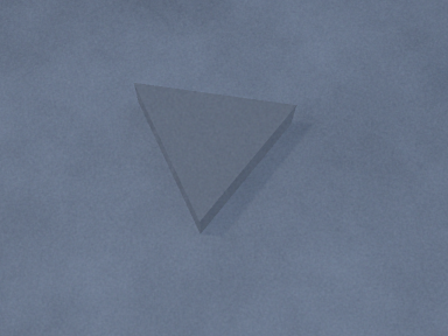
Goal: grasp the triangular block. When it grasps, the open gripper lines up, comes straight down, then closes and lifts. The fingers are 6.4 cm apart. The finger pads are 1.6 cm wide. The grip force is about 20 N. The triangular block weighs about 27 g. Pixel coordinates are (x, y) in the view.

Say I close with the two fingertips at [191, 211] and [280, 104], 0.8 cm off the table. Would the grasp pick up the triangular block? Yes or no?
No
